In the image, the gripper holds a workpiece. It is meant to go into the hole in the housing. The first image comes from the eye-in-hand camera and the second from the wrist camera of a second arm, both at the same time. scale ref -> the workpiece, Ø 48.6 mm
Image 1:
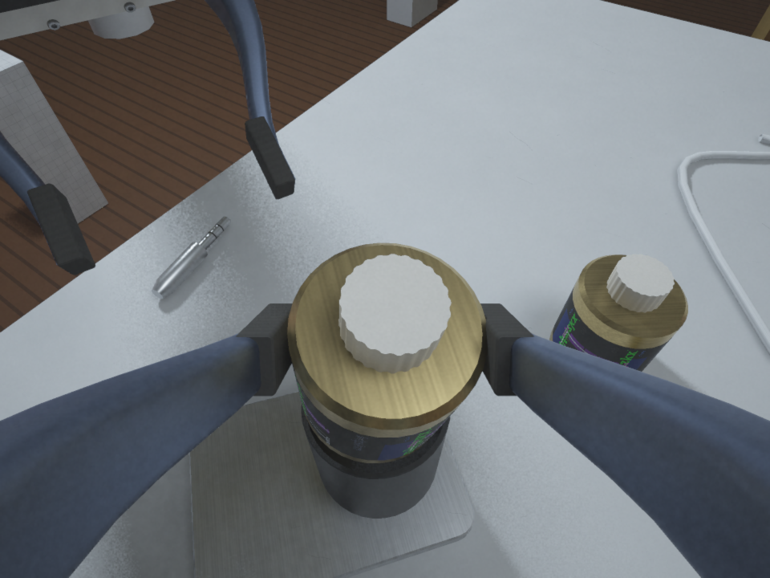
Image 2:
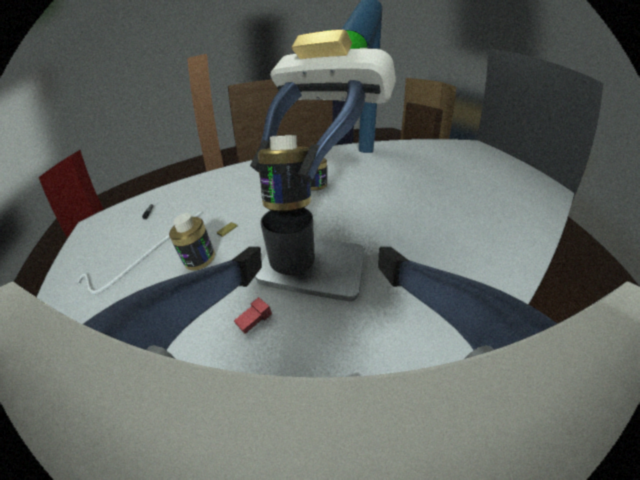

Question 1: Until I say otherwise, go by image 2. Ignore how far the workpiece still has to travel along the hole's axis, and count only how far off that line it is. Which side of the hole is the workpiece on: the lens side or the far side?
the far side
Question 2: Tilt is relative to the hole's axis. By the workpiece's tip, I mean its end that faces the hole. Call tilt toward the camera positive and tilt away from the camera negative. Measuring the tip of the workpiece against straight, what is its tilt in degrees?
+11°
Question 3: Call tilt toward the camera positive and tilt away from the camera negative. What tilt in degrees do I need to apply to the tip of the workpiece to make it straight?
-11°
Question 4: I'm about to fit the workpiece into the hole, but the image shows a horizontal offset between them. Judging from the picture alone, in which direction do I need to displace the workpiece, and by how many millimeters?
Left, 2.1 mm.
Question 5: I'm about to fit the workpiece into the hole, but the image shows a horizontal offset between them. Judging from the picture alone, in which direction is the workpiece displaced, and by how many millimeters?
Right, 2.1 mm.
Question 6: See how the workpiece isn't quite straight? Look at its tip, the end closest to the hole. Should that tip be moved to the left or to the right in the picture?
Right
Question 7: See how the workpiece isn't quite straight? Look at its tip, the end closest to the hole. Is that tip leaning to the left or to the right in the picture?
Left
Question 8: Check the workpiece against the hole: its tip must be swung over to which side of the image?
Right
